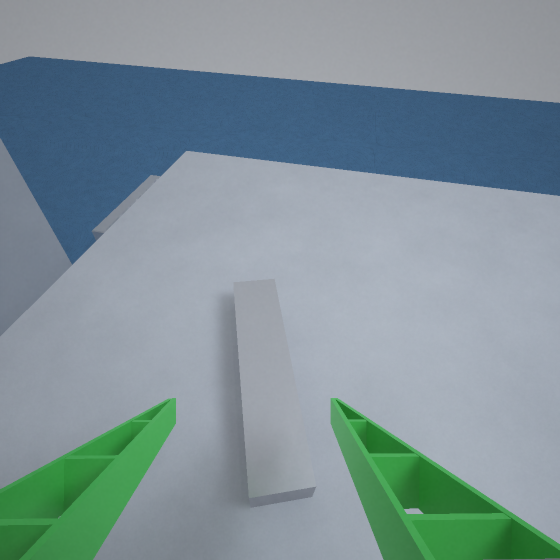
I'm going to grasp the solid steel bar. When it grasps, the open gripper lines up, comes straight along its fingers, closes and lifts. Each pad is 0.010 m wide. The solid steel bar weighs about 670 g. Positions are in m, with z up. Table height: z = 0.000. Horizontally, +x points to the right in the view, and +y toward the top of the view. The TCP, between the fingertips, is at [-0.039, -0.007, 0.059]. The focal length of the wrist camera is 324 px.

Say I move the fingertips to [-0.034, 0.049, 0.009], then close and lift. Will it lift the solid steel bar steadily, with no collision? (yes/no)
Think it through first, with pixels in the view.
Open fingertips: [219, 357] and [318, 358]
Their height above the table: 0.009 m
Way in: clear.
The fingers overlap it by 0.021 m from their tips.
Width at the pads: 0.033 m
Once gripped, the pads press on it about 5° from head-on.
Weight: about 670 g
Center of mass: [265, 368]
The pads can hold that.
Answer: yes

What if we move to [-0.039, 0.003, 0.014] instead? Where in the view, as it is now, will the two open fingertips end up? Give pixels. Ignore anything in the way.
[197, 428] and [316, 428]

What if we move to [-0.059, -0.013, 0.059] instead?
[123, 425] and [283, 424]

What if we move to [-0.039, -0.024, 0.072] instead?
[158, 441] and [340, 440]
